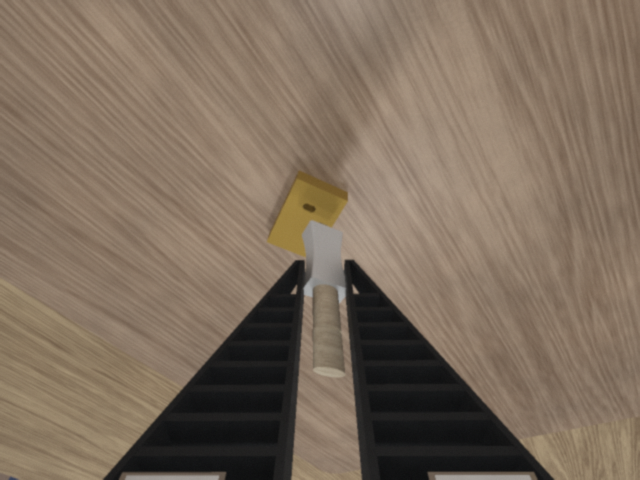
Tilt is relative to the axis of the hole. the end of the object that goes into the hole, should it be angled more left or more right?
right
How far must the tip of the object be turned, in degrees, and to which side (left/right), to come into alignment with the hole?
5 degrees, right
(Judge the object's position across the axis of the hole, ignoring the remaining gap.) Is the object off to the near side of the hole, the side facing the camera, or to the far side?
far
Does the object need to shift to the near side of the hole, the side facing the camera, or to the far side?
near
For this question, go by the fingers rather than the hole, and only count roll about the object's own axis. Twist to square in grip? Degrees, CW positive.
-28°
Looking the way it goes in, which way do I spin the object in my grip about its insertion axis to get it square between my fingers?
Counterclockwise
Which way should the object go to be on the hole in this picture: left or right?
left
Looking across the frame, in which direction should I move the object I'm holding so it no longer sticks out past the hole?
To the left.
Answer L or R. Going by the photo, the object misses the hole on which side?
R
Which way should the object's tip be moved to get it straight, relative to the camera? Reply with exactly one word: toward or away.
away
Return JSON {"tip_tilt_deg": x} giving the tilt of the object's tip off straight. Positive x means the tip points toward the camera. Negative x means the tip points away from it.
{"tip_tilt_deg": 3}
